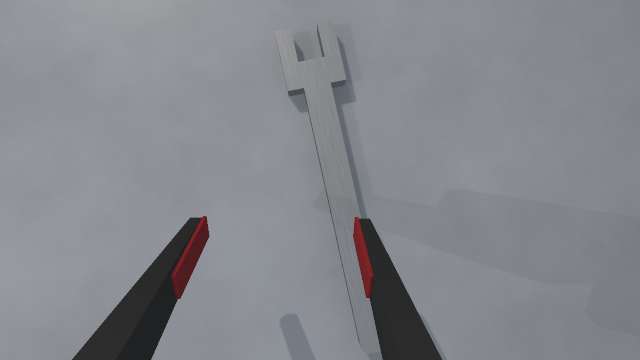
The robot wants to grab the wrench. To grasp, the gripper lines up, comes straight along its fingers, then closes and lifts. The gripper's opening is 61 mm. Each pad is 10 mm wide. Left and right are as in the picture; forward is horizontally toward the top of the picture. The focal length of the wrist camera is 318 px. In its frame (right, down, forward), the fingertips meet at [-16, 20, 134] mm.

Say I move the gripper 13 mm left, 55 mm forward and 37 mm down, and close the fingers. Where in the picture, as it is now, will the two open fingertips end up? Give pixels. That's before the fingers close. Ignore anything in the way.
[208, 118] and [320, 120]

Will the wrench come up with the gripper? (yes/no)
no

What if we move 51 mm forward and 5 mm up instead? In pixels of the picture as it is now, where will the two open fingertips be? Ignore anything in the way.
[207, 101] and [354, 105]

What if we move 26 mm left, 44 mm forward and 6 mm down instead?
[155, 124] and [294, 126]

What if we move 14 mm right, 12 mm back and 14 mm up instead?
[233, 260] and [395, 260]
